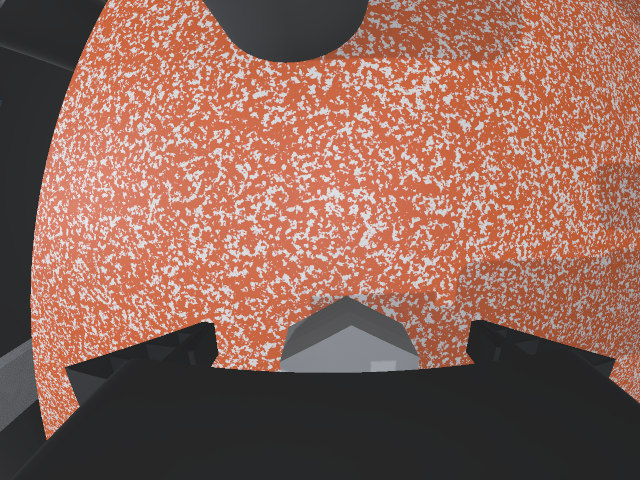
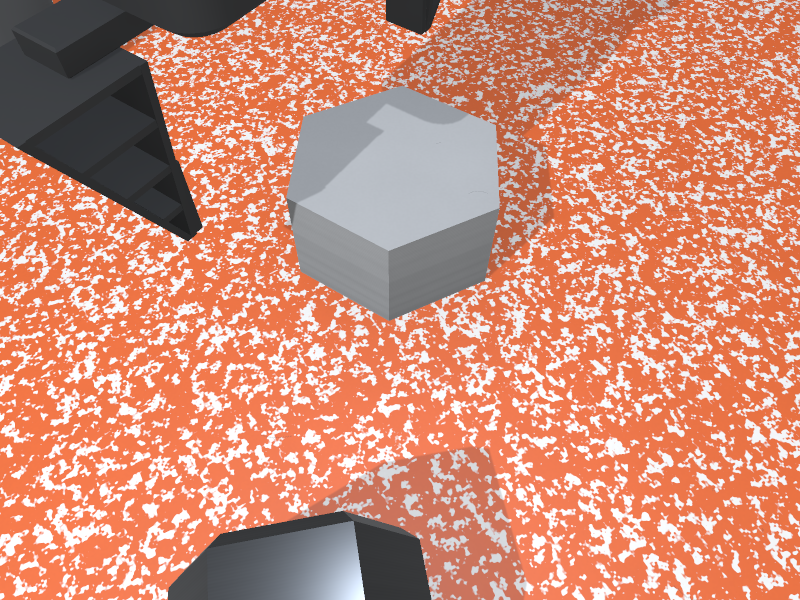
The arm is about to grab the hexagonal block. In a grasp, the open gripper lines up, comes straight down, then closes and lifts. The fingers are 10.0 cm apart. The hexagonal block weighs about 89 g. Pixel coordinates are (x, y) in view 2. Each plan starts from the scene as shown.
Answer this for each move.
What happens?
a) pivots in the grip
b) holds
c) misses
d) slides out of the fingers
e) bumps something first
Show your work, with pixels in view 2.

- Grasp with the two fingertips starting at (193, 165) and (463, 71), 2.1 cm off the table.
Way in: clear.
Between the pads: nothing. They close 0.3 cm to the side of it.
Answer: c

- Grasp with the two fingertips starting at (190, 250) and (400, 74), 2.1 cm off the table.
Way in: clear.
The fingers overlap it by 1.3 cm from their tips.
They meet a corner or a slope.
That's too steep for friction to hold.
Answer: d

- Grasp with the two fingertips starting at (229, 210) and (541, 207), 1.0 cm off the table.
Way in: clear.
The fingers overlap it by 2.3 cm from their tips.
Width at the pads: 5.8 cm
Once gripped, the pads press on it head-on.
Weight: about 89 g
Center of mass: (395, 200), 0.2 cm horizontally from the middle of where it's gripped
The pads can hold that.
Answer: b

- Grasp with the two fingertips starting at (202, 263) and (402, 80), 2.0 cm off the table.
Way in: clear.
The fingers overlap it by 1.4 cm from their tips.
They meet a corner or a slope.
That's too steep for friction to hold.
Answer: d

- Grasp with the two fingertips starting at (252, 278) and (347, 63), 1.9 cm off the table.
Way in: clear.
The fingers overlap it by 1.5 cm from their tips.
They meet a corner or a slope.
That's too steep for friction to hold.
Answer: d

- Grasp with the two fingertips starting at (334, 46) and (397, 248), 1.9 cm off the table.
Way in: a finger hits the hexagonal block at (374, 219).
Answer: e
